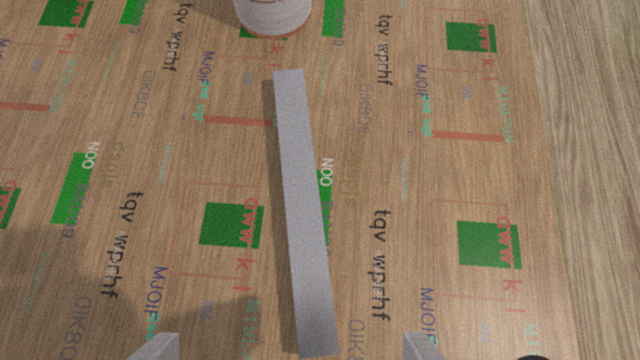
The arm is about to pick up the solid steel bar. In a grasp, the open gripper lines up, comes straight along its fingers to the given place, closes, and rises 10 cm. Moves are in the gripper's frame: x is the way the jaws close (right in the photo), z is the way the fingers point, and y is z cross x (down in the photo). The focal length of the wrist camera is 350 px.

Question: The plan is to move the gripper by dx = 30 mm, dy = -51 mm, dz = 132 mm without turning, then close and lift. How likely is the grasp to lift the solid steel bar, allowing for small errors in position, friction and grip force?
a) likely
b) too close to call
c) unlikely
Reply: c

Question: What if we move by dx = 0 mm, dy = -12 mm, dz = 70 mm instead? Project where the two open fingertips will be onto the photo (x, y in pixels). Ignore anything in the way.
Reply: (232, 267) and (371, 266)

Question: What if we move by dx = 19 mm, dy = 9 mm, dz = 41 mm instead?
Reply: (259, 331) and (423, 330)

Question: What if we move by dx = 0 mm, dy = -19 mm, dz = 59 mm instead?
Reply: (227, 259) and (374, 259)

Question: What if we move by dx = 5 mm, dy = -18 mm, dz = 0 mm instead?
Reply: (194, 301) and (417, 300)

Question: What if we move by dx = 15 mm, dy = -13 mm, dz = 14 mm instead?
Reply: (234, 302) and (434, 301)
